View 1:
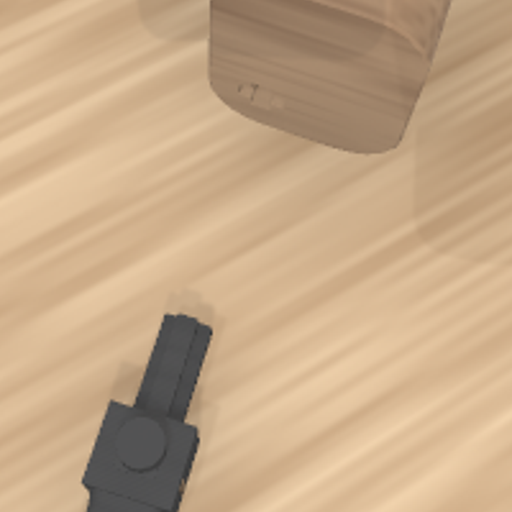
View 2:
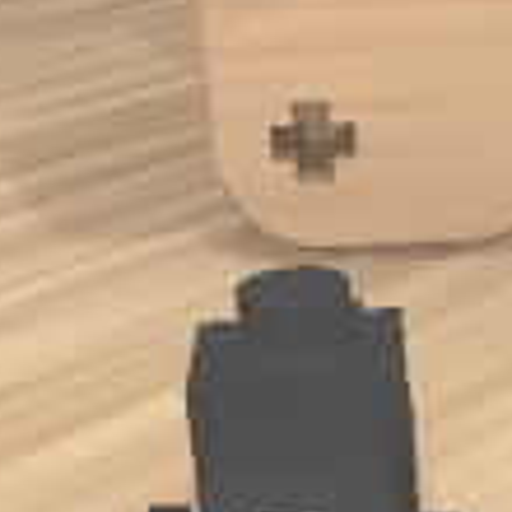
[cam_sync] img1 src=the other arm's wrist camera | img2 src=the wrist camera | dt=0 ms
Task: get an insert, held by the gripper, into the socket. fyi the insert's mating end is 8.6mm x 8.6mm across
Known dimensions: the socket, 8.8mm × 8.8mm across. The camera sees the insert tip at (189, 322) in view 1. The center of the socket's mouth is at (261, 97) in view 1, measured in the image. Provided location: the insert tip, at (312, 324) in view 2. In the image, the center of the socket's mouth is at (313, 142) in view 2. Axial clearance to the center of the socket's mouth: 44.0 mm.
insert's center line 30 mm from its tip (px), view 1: (131, 495)
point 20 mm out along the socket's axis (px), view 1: (225, 189)
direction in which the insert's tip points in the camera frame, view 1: [0.28, -0.85, 0.44]
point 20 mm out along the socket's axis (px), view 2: (301, 197)
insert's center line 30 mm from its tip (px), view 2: (306, 475)
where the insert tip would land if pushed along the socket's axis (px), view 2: (335, 178)
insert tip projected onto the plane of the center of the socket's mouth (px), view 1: (270, 109)
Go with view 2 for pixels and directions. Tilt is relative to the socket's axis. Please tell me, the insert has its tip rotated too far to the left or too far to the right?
Too far to the left.
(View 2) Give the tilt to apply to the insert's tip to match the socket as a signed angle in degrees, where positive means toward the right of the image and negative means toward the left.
+2°
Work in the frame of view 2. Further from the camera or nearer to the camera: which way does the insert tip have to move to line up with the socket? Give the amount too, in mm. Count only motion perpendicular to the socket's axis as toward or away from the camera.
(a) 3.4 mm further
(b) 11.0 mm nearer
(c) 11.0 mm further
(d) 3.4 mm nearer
d
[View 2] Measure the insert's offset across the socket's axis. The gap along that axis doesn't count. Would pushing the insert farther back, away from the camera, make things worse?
Yes
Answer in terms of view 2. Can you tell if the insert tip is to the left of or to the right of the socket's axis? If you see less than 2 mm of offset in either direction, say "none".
right
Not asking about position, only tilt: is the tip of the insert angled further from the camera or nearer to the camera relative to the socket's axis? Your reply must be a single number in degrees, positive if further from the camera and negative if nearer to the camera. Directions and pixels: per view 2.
1
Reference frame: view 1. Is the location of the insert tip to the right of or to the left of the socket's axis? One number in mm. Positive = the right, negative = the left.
2.5
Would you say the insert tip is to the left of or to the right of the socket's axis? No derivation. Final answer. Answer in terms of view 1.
right
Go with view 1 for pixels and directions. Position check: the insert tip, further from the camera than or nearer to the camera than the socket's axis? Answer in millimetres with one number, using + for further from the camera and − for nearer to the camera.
3.8
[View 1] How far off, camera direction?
3.8 mm too far from the camera.
